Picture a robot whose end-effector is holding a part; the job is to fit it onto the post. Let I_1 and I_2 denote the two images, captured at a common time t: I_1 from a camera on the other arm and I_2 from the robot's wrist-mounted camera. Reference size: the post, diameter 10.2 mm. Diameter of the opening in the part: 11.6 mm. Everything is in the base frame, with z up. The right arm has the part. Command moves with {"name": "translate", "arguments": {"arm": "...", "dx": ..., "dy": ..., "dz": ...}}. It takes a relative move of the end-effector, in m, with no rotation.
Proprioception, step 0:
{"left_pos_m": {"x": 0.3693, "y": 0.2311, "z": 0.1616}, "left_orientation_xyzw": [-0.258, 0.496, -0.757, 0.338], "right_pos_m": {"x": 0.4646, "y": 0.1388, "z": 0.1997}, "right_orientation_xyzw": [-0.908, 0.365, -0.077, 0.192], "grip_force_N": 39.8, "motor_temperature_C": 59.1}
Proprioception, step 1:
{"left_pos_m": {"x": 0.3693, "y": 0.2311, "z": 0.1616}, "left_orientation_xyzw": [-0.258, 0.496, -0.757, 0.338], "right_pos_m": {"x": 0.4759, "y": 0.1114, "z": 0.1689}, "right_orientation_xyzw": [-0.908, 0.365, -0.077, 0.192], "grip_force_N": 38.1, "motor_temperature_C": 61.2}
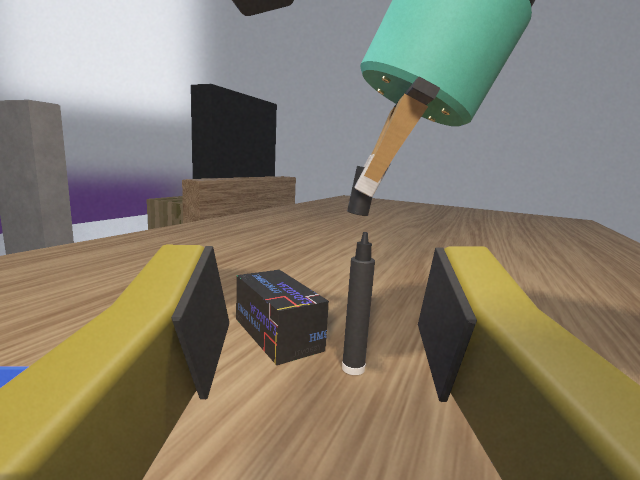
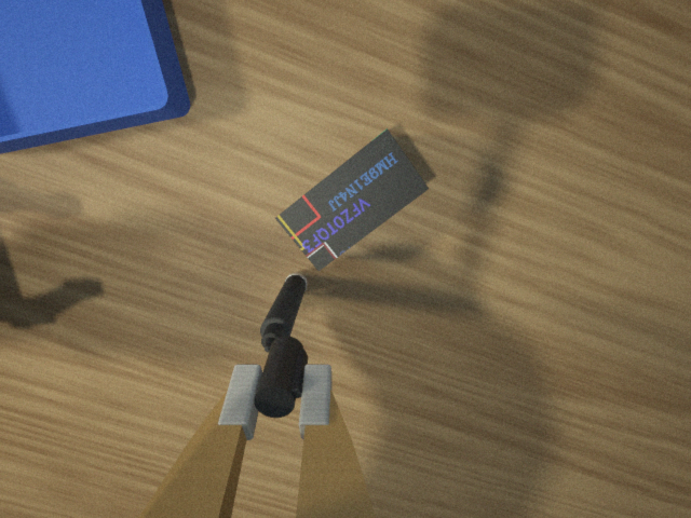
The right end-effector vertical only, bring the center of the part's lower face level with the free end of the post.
{"name": "translate", "arguments": {"arm": "right", "dx": 0.0000, "dy": 0.0000, "dz": -0.0099}}
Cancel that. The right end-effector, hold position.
{"name": "translate", "arguments": {"arm": "right", "dx": 0.0000, "dy": 0.0000, "dz": 0.0000}}
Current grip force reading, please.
38.1 N
